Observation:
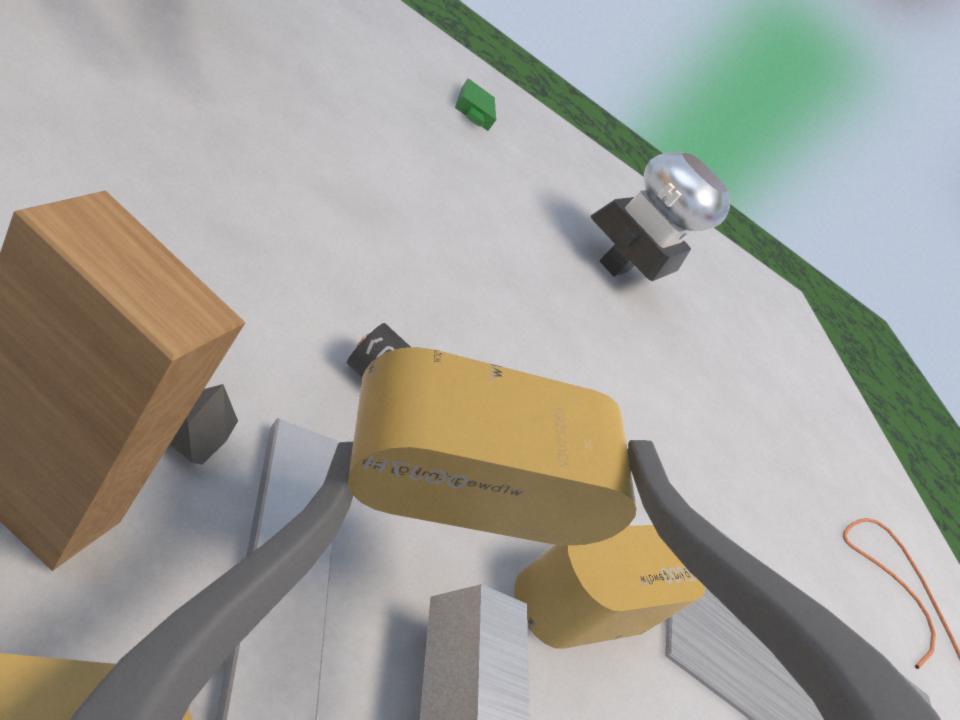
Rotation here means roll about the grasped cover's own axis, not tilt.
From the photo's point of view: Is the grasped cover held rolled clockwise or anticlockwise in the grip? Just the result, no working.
clockwise
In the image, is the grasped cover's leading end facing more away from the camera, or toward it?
away
